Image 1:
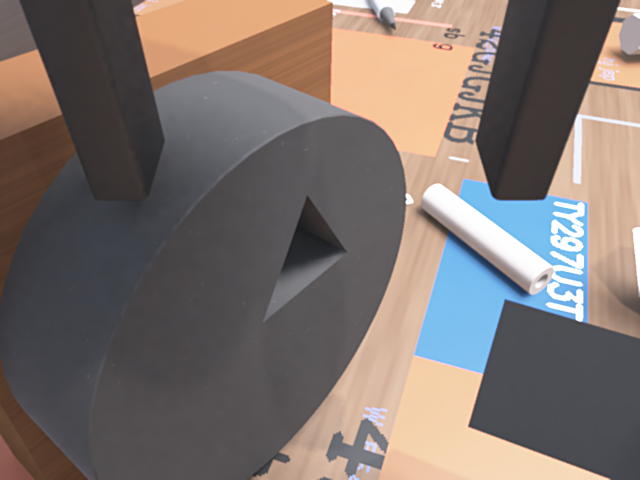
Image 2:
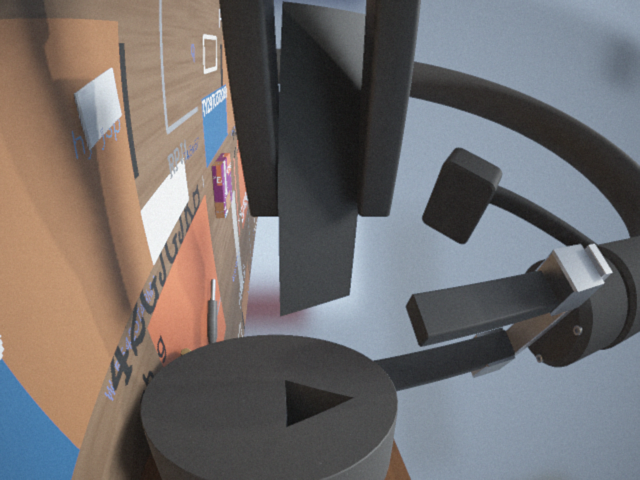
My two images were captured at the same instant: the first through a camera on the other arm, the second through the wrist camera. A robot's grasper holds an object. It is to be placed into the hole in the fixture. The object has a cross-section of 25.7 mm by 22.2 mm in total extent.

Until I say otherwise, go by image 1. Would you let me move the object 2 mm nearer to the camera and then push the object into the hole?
No. Swing the object's tail end 12 deg toward the bottom of the picture and 9 deg nearer to the camera, pivoting on its leading end. Twist it 6 deg anticlockwise, as seen from its tail end. Then make that move, and slide it straight in.

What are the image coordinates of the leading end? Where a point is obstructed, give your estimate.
(488, 355)

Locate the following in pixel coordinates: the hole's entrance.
(307, 257)

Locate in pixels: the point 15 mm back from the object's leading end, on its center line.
(566, 380)

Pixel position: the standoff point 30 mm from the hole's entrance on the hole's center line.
(415, 319)

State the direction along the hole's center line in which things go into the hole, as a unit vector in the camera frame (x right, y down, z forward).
[-0.77, -0.42, 0.48]

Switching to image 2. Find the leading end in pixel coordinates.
(305, 293)

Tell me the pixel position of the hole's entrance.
(308, 400)

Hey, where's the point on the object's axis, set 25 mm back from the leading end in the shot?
(307, 225)

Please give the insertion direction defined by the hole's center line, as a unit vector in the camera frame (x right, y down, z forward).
[0.00, 0.98, 0.19]

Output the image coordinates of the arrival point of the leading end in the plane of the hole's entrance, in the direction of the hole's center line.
(307, 403)

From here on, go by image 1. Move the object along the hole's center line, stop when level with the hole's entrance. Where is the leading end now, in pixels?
(312, 255)
